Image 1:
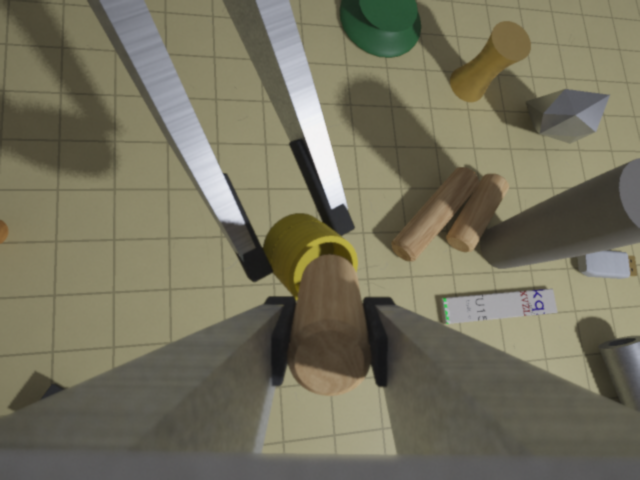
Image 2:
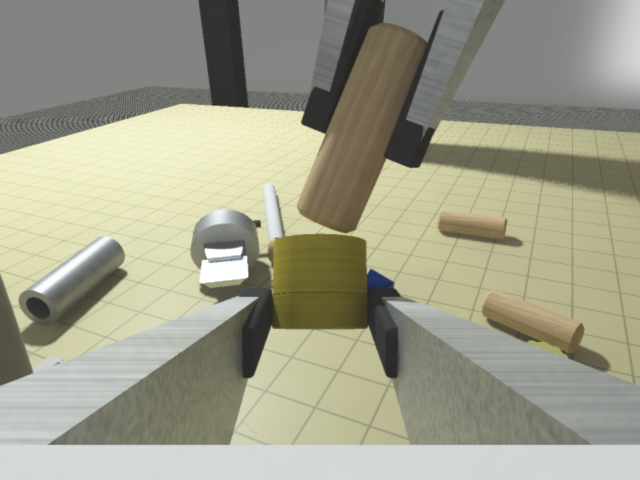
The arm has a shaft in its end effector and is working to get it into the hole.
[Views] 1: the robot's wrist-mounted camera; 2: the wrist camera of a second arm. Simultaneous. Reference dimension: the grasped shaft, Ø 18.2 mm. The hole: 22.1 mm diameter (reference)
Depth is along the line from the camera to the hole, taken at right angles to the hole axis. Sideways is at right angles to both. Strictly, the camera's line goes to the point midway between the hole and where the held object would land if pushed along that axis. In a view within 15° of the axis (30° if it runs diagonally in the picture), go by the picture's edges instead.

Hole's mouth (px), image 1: (324, 272)
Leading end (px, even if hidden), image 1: (329, 280)
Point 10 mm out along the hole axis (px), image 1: (338, 285)
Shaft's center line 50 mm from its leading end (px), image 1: (329, 353)
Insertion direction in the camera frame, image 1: [-0.45, -0.37, 0.81]
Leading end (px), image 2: (323, 222)
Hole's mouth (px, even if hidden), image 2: (319, 242)
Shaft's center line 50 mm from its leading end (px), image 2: (396, 52)
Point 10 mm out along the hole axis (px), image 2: (319, 208)
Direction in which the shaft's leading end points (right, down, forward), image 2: [-0.39, 0.91, 0.15]
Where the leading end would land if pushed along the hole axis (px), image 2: (323, 242)
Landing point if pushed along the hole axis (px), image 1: (321, 273)
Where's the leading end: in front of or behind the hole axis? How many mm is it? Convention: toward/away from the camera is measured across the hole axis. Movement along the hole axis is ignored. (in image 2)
In front, 0.4 mm
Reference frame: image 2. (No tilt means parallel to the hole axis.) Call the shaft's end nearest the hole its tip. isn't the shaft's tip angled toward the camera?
no
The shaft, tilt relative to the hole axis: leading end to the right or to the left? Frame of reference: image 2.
Left
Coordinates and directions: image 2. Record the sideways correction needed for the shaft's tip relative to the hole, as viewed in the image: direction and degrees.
Right, 22.9°
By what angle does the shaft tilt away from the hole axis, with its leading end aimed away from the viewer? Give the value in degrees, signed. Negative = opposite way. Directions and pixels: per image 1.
26.9
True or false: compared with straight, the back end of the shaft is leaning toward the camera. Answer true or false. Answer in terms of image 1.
true
